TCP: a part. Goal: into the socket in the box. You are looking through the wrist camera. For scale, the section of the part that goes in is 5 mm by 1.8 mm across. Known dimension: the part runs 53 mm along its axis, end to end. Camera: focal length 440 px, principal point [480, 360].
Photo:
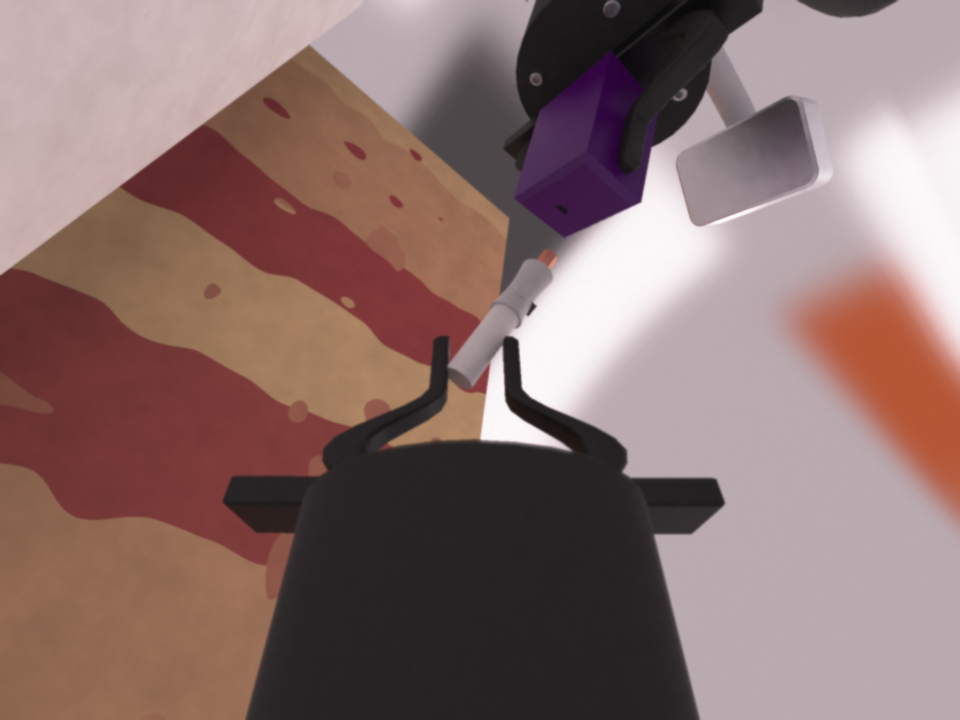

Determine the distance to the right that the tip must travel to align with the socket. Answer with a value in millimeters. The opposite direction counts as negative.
-0.3
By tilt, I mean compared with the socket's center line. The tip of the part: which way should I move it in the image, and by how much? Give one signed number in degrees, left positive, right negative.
17°
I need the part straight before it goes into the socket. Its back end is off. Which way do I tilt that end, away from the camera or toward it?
Away from the camera.
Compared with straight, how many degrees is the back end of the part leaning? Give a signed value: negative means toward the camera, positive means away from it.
-12°
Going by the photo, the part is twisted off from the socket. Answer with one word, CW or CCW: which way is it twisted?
CCW
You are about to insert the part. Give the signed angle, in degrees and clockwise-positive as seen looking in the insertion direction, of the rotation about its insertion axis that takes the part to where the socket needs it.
+21°
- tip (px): [551, 253]
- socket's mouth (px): [562, 209]
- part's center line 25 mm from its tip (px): [512, 306]
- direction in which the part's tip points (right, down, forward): [0.53, -0.72, 0.45]
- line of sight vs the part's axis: 47°
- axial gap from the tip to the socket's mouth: 16.7 mm
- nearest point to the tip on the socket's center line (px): [551, 252]
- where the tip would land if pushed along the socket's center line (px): [562, 210]
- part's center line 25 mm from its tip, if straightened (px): [534, 324]
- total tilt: 21°
